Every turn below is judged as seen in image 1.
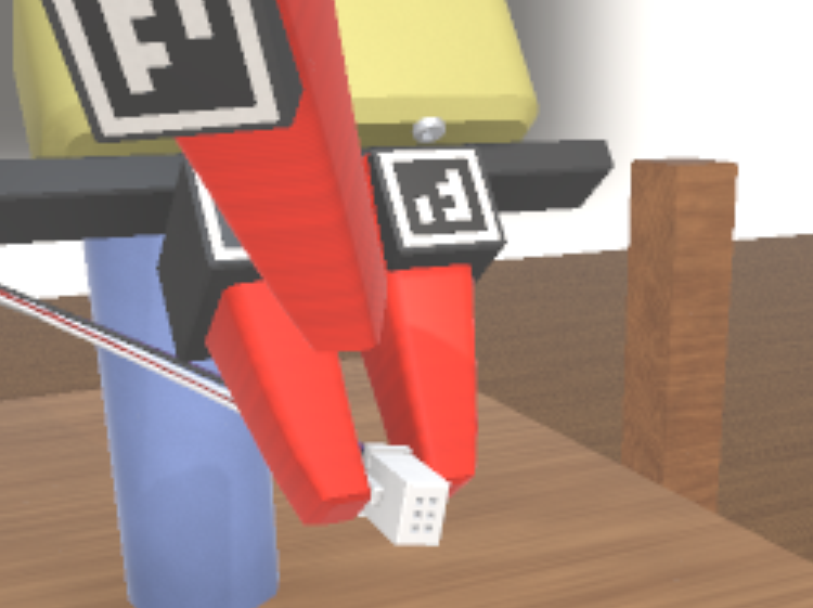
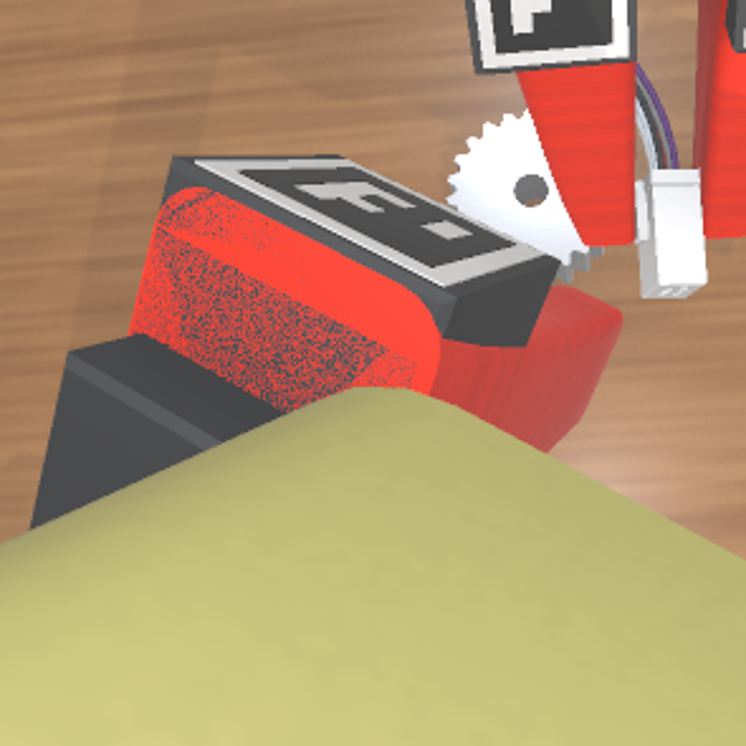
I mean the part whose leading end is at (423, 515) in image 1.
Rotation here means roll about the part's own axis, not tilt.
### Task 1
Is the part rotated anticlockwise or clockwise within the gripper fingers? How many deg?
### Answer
11° clockwise
